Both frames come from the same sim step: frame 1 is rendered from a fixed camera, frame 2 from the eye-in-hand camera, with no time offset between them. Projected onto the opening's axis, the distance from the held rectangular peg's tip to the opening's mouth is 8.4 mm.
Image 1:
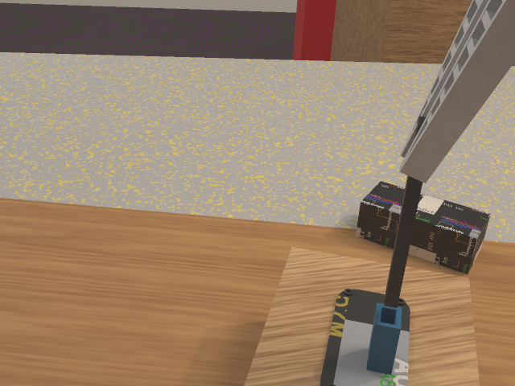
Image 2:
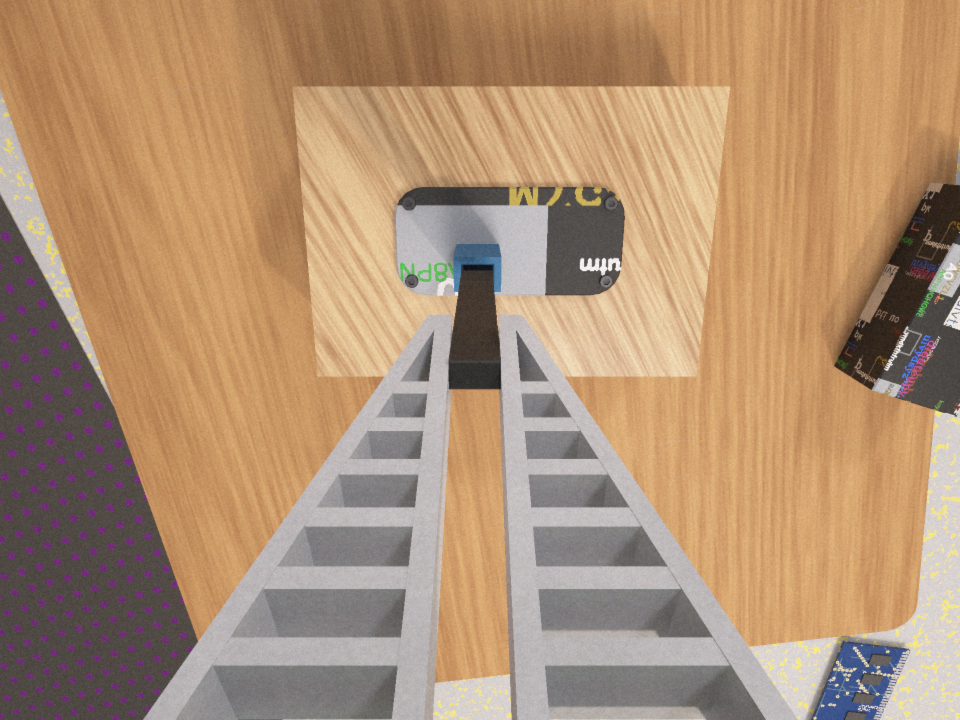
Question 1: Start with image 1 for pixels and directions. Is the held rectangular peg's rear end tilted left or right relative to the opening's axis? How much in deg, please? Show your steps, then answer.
Tip at [391, 300]
50 mm back along its center line: [410, 202]
If it were straight, that would be at [410, 202]
The difference has a component of 0.2 px right
At about 2.57 px/mm, that's 0.2 / 2.57 = 0.1 mm
Its rear end leans asin(0.1 / 50) = 0° that way
Answer: 0°
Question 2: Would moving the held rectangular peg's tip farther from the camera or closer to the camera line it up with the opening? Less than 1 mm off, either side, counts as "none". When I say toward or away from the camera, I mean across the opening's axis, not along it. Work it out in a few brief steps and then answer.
Tip at [391, 300], opening at [388, 315]
Gap along the axis ≈ 8.4 mm
Pushed straight in, it lands at [388, 315]
Its miss has a component of 0.2 px closer to the camera
Scale that way ≈ 1.41 px/mm
Offset = 0.2 / 1.41 = 0.1 mm
Answer: none
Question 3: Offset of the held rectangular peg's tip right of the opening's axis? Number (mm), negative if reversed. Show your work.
Tip at [391, 300], opening at [388, 315]
Gap along the axis ≈ 8.4 mm
Pushed straight in, it lands at [388, 315]
Its miss has a component of 0.4 px left
Scale that way ≈ 2.3 px/mm
Offset = 0.4 / 2.3 = 0.2 mm
Answer: -0.2
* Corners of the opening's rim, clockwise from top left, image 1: [382, 306], [396, 309], [395, 324], [380, 321]
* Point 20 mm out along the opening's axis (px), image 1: [395, 279]
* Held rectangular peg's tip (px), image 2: [476, 279]
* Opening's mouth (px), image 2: [477, 274]
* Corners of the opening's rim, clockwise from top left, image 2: [461, 264], [493, 264], [493, 284], [461, 284]
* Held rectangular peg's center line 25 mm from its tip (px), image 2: [476, 298]
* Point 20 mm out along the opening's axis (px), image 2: [477, 288]
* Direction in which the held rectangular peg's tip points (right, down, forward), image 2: [0.00, -0.32, 0.95]
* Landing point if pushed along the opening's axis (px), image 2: [477, 274]
